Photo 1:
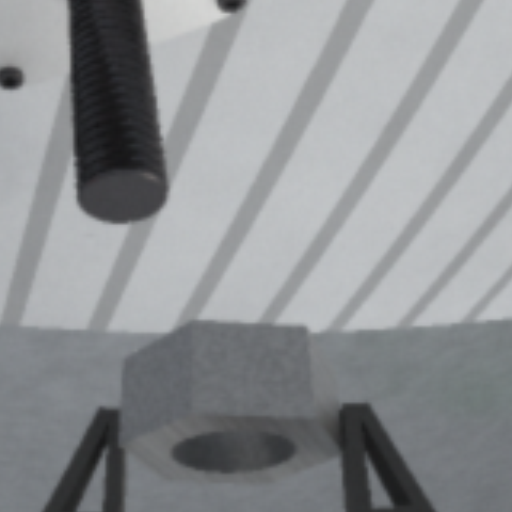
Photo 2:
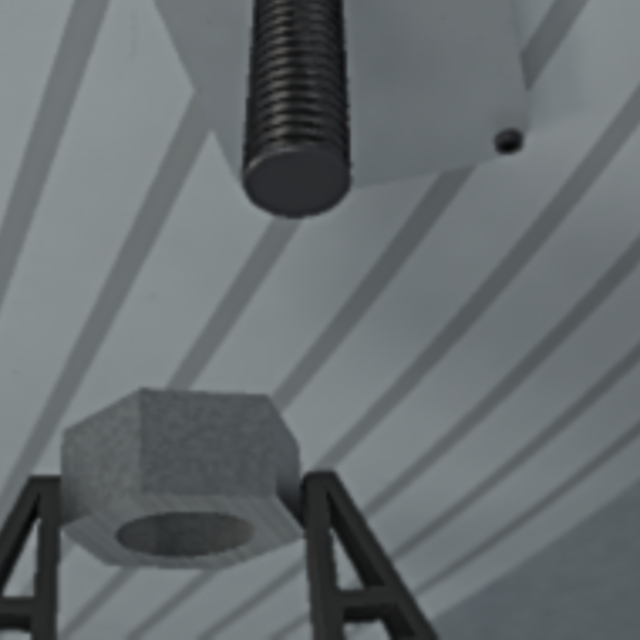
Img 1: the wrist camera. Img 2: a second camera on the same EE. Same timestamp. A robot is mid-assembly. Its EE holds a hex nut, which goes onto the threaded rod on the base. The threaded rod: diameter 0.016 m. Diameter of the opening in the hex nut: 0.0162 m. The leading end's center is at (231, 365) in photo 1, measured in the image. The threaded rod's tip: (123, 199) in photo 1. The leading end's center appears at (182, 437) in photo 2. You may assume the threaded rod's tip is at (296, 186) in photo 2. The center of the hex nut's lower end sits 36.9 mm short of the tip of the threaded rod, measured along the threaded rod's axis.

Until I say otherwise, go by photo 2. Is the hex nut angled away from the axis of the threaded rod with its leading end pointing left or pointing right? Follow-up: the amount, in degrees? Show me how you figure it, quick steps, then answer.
Leading end at (182, 437)
10 mm back along its center line: (184, 508)
If it were straight, that would be at (173, 507)
The difference has a component of 11.0 px right
At about 8.53 px/mm, that's 11.0 / 8.53 = 1.3 mm
Its back end leans asin(1.3 / 10) = 7° that way, so its leading end points left
=> 7° left
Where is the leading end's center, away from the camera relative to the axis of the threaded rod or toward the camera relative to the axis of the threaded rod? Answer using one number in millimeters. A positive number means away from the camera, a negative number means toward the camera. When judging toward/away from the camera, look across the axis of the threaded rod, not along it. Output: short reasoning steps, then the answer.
Photo 2: leading end at (182, 437), threaded rod at (296, 186)
Photo 1: leading end at (231, 365), threaded rod at (123, 199)
Let g be the gap along the axis, d the offset away from photo 2's camera, and s the offset to the right in photo 2
s ≈ -12.4 mm
In photo 2 it looks 32.5 mm out along the axis: 0.74 g + 0.67 d + 0.04 s = 32.5
In photo 1 it looks 25.1 mm out along the axis: 0.82 g - 0.58 d + 0.02 s = 25.1
Solving: g = 36.9 mm, d = 8.5 mm
=> 8.5
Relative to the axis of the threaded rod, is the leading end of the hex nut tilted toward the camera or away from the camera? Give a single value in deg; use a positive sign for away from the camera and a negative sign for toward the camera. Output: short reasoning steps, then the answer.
If it were straight, the hex nut would be seen about 62° from end-on
It's seen about 64° from end-on
Its back end leans 64 - 62 = 2° away from the camera, so its leading end points toward the camera
=> -2
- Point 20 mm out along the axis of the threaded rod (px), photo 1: (134, 301)
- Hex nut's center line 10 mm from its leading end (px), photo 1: (232, 429)
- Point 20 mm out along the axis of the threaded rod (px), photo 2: (293, 299)
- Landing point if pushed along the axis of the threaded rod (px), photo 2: (207, 218)
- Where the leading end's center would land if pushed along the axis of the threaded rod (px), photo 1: (195, 162)
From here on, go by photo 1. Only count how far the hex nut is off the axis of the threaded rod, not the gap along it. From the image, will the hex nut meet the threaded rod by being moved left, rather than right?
Yes
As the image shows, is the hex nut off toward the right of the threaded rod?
Yes
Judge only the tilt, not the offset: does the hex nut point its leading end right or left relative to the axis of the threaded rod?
Right
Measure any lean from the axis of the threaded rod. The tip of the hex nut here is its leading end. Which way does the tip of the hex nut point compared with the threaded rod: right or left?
Right
